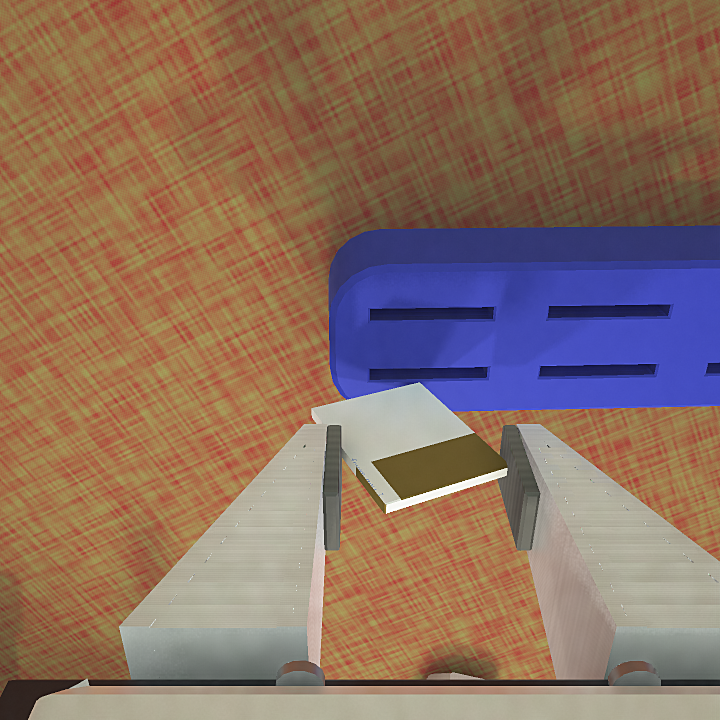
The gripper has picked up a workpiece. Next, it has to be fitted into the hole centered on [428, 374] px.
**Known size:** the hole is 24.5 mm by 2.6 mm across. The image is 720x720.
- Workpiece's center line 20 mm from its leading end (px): [414, 451]
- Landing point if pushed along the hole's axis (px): [365, 386]
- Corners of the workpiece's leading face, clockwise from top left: [311, 407], [419, 381], [418, 390], [311, 416]

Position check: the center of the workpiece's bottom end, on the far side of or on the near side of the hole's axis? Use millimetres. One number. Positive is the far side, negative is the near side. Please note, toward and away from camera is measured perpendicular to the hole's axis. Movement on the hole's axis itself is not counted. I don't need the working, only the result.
0.4
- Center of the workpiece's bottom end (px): [366, 398]

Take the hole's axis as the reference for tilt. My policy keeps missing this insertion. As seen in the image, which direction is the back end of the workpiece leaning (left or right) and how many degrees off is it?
Right, 22 degrees

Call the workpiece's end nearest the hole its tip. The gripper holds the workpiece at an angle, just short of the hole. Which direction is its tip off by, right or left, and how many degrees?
Left, 22 degrees
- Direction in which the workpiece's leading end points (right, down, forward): [-0.42, -0.42, 0.80]
